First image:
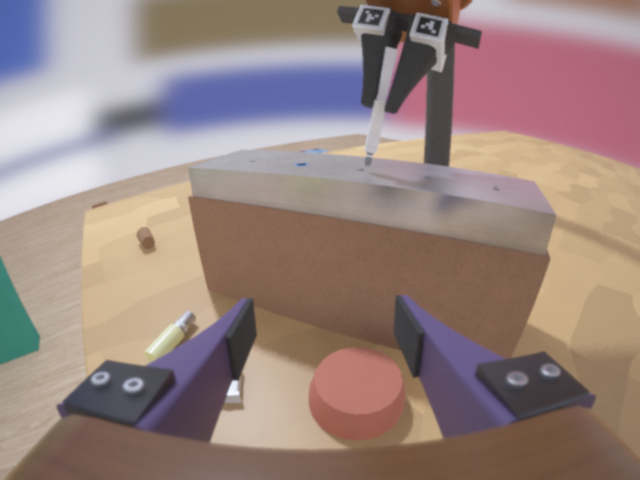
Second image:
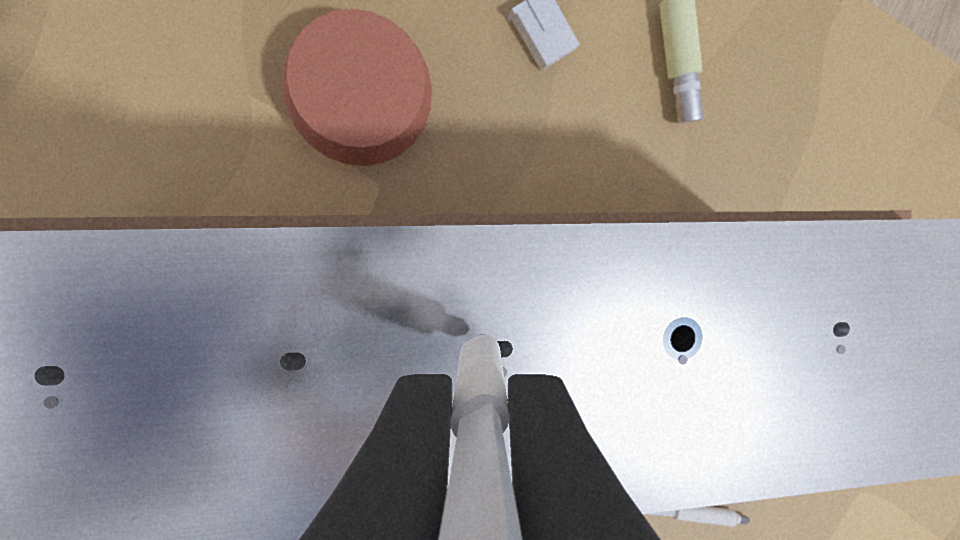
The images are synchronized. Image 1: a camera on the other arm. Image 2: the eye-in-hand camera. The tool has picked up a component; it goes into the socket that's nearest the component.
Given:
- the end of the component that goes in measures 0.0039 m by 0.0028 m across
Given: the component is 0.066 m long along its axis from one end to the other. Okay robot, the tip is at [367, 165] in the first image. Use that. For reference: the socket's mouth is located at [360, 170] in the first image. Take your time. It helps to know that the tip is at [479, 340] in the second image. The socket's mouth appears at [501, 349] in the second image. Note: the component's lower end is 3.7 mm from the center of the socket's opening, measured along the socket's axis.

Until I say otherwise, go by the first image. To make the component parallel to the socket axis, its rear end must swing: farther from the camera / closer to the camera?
farther
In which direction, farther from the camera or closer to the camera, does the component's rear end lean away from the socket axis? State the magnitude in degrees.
closer, 2°
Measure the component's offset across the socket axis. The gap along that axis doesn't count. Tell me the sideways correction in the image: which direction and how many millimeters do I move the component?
Left, 3.9 mm
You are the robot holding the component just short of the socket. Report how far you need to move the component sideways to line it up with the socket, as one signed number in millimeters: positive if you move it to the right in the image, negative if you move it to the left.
-3.9 mm
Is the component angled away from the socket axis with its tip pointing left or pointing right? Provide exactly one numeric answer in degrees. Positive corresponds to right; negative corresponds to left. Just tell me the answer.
-11
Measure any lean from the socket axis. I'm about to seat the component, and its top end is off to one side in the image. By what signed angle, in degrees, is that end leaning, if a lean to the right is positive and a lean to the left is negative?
11°
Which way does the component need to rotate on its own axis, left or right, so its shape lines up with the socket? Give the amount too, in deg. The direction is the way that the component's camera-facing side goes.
left, 29°
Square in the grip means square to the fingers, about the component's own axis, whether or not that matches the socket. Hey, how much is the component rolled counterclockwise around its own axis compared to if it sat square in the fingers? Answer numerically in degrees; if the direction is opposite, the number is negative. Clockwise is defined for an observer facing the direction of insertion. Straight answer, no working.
30
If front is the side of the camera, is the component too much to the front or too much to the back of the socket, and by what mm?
Too much to the front, 4.2 mm.
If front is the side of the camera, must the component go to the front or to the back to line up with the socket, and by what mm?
To the back, 4.2 mm.
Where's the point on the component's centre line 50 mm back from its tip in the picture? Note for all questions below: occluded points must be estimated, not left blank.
[385, 78]
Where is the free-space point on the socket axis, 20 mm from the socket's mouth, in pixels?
[360, 135]
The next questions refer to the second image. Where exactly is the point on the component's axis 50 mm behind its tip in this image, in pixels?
[479, 477]
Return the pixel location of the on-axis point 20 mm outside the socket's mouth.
[531, 378]
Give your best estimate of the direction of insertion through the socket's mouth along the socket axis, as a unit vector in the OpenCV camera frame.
[-0.19, -0.08, 0.98]
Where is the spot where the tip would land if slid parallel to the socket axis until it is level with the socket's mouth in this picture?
[476, 336]
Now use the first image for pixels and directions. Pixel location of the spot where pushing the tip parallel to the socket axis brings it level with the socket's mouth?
[367, 172]
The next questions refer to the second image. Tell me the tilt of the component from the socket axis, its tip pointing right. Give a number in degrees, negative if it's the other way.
11
